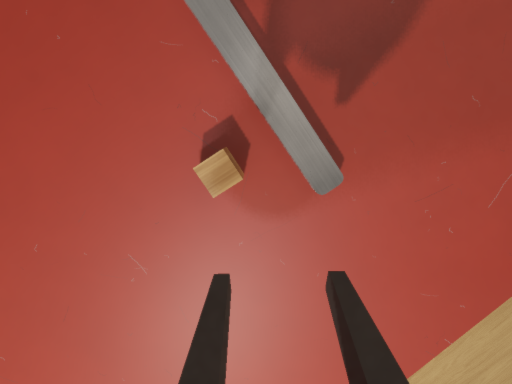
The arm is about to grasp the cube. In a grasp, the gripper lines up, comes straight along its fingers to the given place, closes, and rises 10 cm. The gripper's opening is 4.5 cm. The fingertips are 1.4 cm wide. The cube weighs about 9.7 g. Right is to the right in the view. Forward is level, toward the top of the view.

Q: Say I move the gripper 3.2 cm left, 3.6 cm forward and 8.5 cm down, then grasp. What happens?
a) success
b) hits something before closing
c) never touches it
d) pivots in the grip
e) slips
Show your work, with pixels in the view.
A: Open fingertips: (196, 175) and (256, 174)
Their height above the table: 1.4 cm
Way in: clear.
The fingers overlap it by 1.5 cm from their tips.
Width at the pads: 3.1 cm
Once gripped, the pads press on it about 5° from head-on.
Weight: about 9.7 g
Center of mass: (220, 171)
The pads can hold that.
Answer: a

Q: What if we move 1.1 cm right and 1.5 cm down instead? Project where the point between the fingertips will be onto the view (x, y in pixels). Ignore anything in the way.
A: (296, 264)

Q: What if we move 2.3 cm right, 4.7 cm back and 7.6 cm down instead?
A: (298, 282)

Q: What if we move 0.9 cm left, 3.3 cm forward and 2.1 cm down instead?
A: (257, 201)

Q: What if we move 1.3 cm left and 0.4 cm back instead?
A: (251, 287)
